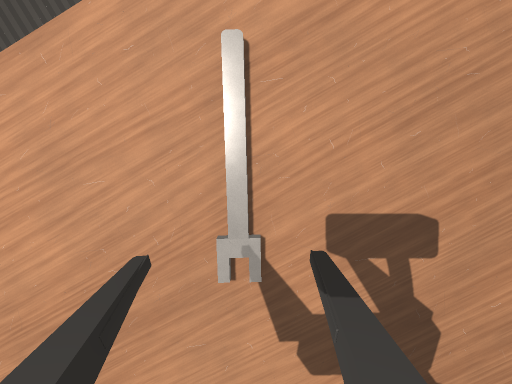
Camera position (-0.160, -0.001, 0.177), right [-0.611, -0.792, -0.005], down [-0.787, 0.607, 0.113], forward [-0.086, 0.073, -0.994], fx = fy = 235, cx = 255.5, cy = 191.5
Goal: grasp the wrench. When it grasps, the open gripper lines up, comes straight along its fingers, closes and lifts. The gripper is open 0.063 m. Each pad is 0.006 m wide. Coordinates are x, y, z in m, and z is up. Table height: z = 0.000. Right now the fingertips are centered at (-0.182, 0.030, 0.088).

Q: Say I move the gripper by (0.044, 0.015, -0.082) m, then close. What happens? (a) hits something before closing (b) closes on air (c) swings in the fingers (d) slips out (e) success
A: a
